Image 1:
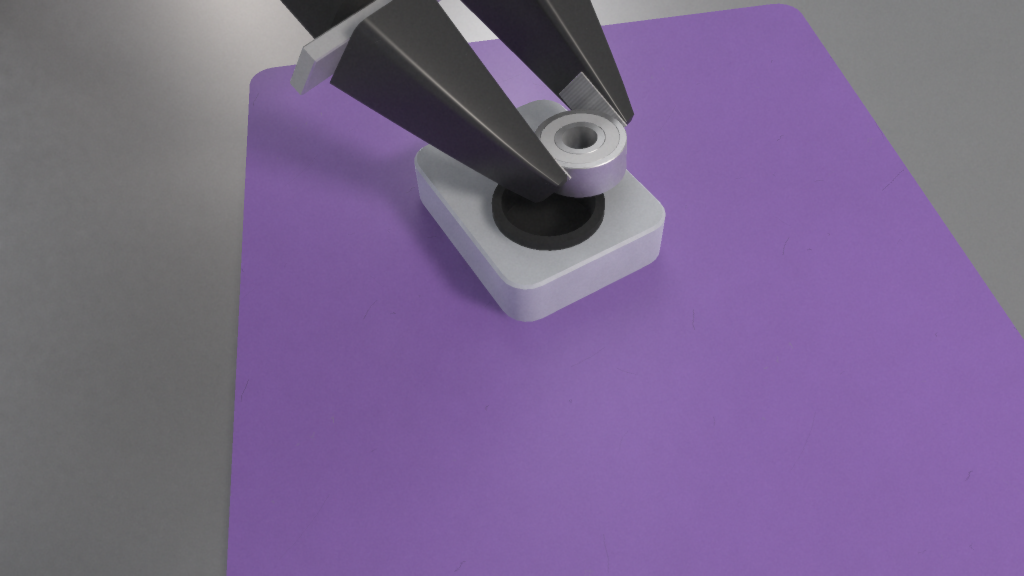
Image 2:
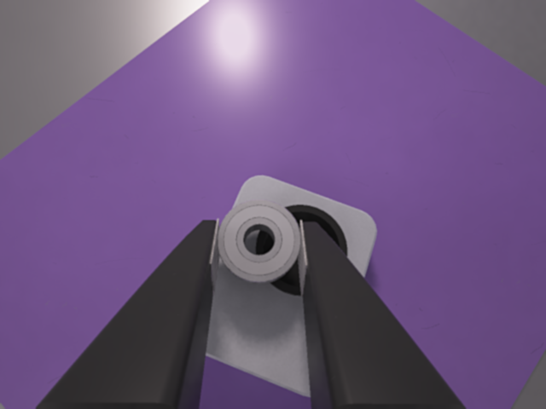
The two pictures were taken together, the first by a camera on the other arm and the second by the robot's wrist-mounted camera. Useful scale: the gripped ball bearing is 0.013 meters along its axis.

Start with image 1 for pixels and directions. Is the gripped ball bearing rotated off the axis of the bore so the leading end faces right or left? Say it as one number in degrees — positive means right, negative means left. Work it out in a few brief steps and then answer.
Leading end at [580, 166]
10 mm back along its center line: [579, 144]
If it were straight, that would be at [581, 145]
The difference has a component of 1.5 px left
At about 2.83 px/mm, that's 1.5 / 2.83 = 0.5 mm
Its top leans asin(0.5 / 10) = 3° that way, so its leading end points right
Final answer: 3
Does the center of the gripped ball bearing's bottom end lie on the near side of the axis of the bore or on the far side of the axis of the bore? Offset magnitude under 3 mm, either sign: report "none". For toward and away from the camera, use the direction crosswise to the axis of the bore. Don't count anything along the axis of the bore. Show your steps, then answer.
Image 1: leading end at [580, 166], bore at [548, 201]
Image 2: leading end at [259, 244], bore at [301, 248]
Let g be the gap along the axis, d the offset away from image 1's camera, and s the offset to the right in image 1
s ≈ 11.2 mm
In image 1 it looks 12.6 mm out along the axis: 0.7 g + 0.71 d - 0.02 s = 12.6
In image 2 it looks -7.3 mm out along the axis: 0.24 g - 0.87 d + 0.43 s = -7.3
Solving: g = 3.3 mm, d = 14.8 mm
Final answer: far side
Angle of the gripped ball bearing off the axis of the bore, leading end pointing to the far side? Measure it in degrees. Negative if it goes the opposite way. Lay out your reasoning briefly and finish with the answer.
Leading end at [580, 166]
10 mm back along its center line: [579, 144]
If it were straight, that would be at [581, 145]
The difference has a component of 0.9 px to the far side
At about 1.91 px/mm, that's 0.9 / 1.91 = 0.5 mm
Its top leans asin(0.5 / 10) = 3° that way, so its leading end points to the near side
Final answer: -3
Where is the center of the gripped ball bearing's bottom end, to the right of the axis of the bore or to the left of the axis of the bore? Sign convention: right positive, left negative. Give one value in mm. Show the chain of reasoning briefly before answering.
Leading end at [580, 166], bore at [548, 201]
Gap along the axis ≈ 3.1 mm
Pushed straight in, it lands at [580, 172]
Its miss has a component of 31.1 px right
Scale that way ≈ 2.78 px/mm
Offset = 31.1 / 2.78 = 11.2 mm
Final answer: 11.2
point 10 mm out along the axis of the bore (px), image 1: [548, 180]
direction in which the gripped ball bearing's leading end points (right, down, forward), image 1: [0.08, 0.66, 0.75]
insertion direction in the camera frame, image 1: [0.03, 0.62, 0.78]
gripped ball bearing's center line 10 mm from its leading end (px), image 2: [259, 240]
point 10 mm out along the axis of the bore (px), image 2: [304, 242]
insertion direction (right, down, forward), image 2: [-0.04, 0.33, 0.94]
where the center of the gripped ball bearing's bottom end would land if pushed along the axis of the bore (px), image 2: [259, 246]
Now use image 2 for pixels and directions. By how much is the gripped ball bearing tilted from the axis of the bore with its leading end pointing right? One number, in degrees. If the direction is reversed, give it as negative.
0
